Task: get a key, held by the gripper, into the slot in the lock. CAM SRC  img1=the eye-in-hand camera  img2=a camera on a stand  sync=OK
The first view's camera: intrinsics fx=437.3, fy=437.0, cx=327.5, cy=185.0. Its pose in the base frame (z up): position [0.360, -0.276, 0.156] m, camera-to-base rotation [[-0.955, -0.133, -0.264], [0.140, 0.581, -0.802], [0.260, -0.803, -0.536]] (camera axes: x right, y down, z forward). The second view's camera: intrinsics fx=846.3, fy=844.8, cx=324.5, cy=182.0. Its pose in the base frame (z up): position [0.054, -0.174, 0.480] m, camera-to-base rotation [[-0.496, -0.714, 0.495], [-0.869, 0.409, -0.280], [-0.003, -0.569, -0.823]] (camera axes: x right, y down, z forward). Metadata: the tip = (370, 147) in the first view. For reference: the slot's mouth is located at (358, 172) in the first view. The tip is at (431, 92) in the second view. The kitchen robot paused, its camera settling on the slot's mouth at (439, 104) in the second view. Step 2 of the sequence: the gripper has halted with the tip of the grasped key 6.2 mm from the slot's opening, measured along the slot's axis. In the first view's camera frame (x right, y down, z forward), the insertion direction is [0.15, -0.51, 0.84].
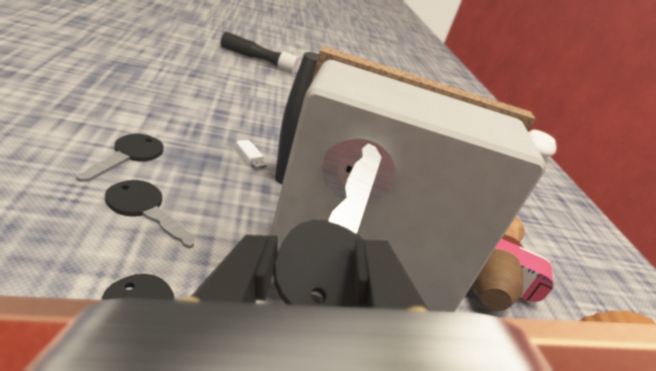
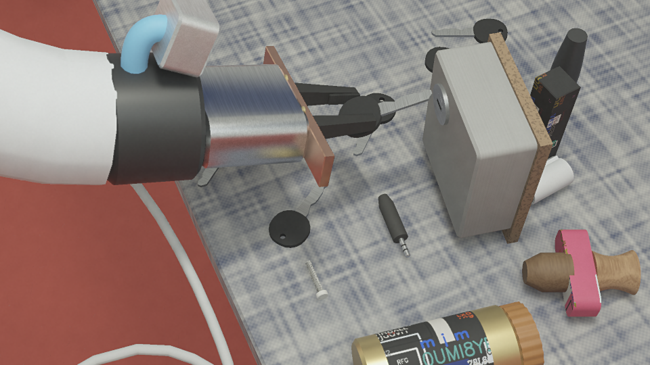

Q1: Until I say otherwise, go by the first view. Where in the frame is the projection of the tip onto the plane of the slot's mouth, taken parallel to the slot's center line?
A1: (371, 139)

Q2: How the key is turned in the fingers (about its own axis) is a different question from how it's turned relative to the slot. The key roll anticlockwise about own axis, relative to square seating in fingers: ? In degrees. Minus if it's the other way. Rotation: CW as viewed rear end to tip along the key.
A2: -17.0

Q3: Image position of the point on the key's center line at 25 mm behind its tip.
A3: (349, 207)

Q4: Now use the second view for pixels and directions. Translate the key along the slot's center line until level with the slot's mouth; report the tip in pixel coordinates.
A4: (441, 90)

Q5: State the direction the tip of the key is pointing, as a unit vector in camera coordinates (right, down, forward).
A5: [0.93, -0.30, -0.21]

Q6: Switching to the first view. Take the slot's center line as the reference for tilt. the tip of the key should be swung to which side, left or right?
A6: left

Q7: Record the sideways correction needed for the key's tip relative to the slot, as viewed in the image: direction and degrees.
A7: Left, 7.5°

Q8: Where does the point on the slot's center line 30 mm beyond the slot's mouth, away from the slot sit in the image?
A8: (349, 222)

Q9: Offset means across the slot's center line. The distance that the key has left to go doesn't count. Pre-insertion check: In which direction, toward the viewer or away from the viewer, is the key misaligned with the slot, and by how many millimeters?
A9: Toward the viewer, 13.3 mm

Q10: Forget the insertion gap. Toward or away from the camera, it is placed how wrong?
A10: Too much toward the camera

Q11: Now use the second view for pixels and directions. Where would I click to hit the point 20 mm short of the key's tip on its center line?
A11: (400, 103)

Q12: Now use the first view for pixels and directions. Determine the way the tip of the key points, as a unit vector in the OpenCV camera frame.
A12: [0.30, -0.74, 0.61]

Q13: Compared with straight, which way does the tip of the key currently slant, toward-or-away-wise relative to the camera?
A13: Toward the camera

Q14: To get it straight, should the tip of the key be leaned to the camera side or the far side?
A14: Lean it 19.4° to the far side.

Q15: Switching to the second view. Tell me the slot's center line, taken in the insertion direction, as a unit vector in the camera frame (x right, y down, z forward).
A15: [0.98, -0.18, 0.12]

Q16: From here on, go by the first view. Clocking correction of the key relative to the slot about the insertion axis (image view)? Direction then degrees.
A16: CCW 7.2 deg

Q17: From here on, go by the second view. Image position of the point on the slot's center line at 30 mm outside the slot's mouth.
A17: (391, 112)

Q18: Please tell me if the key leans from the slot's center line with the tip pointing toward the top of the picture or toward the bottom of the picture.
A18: up

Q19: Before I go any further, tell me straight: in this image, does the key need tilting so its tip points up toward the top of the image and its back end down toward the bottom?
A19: No
